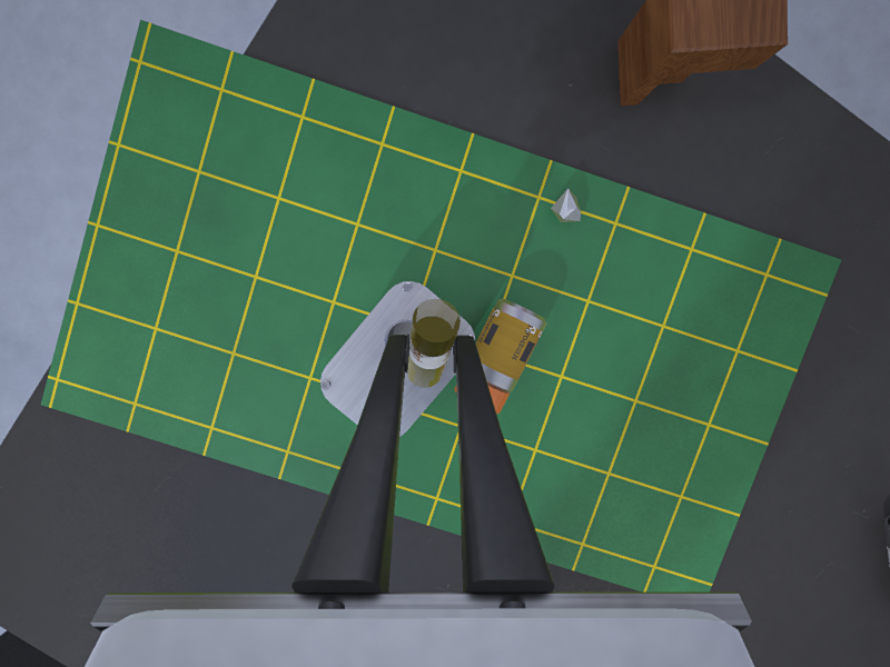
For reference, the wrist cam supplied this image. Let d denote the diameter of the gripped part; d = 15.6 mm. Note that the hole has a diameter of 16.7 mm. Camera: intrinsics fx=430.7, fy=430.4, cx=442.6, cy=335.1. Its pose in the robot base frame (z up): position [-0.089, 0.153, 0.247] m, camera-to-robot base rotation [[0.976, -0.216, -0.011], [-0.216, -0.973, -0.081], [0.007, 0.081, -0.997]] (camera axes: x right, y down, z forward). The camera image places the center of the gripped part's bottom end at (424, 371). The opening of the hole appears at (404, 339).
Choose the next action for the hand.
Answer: Tilt the gripped part's back end 6 degrees left and 27 degrees toward the bottom of the picture, pivoting on its tip. Shift the gripped part 9.3 mm left and 13.0 mm toward the top of the picture. Then slide it straight in.
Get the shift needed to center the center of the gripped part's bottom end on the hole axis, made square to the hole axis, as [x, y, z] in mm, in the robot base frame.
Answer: [-6.3, 14.7, 0.0]
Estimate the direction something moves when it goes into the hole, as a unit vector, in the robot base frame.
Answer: [0.00, 0.00, -1.00]
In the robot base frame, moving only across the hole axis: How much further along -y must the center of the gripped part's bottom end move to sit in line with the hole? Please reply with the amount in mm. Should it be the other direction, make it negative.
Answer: -14.7
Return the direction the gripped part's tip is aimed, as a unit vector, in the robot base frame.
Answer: [-0.20, -0.42, -0.89]
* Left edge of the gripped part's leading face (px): (408, 370)
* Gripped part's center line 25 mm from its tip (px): (429, 351)
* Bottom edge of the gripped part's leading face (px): (425, 386)
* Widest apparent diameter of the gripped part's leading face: 32 px
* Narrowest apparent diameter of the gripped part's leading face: 30 px
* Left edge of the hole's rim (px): (386, 340)
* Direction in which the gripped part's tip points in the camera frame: [-0.11, 0.38, 0.92]
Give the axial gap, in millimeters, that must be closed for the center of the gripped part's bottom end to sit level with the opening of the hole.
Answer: Can't tell exactly from nearly end-on: probably 1 to 22 mm. A look from the side would settle it.
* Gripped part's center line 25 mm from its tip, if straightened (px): (422, 382)
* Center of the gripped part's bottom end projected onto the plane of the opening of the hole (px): (425, 367)
